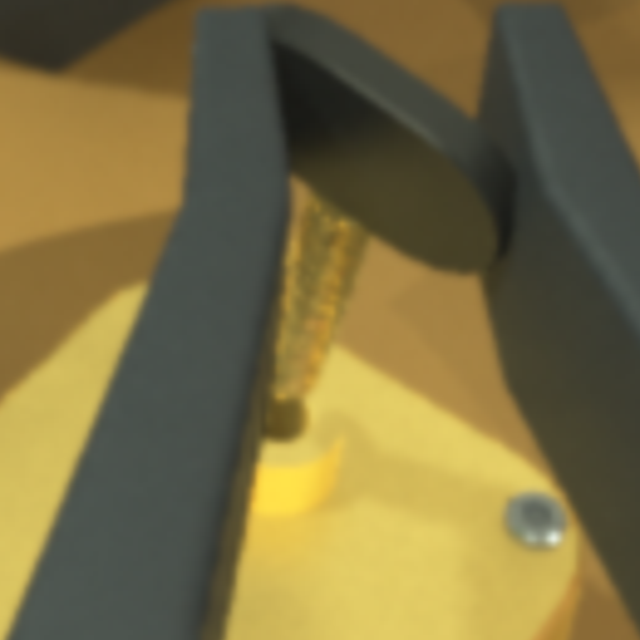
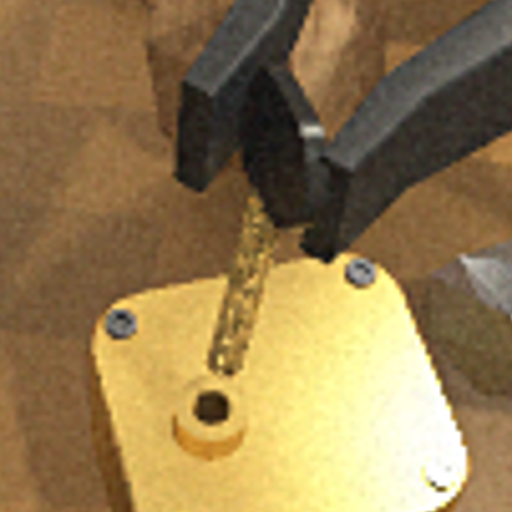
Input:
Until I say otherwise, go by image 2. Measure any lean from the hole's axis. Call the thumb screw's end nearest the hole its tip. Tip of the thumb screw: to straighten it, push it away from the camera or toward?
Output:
Away
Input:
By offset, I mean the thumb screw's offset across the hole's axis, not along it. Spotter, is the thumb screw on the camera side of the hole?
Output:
No
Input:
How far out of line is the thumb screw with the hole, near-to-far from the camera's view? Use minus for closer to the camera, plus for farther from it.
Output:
+2.0 mm
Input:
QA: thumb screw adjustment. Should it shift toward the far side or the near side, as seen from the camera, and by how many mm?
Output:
Near side, 2.0 mm
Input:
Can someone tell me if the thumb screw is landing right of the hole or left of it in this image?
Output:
It's landing right of it.
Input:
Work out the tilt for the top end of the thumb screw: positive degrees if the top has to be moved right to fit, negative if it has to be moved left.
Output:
-6°
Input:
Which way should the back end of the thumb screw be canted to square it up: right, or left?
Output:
It should be canted left.
